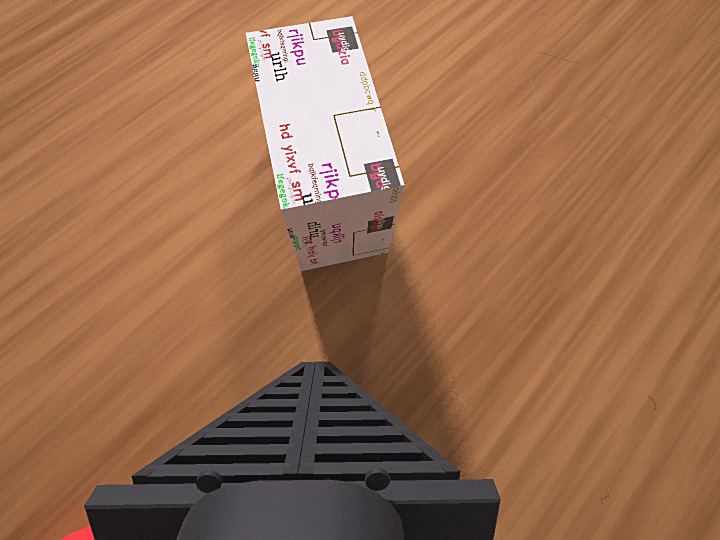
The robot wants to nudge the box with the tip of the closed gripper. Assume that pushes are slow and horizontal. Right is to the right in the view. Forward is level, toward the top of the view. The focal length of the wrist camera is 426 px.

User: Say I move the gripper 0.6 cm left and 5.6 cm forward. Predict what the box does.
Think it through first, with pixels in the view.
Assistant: The push goes from (315, 367) to (304, 219).
In the view, it goes mostly up.
The center of mass is at (324, 154). Projected to the push's height, it's at (325, 165).
The push's line passes left of the center of mass.
Pushing up, left of the center of mass, turns it clockwise.
Answer: It slides, and turns clockwise by about 10° (seen from above).

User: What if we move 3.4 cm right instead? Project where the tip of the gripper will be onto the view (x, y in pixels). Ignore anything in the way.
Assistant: (416, 367)

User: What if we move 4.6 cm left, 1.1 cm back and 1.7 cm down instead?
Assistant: (191, 404)
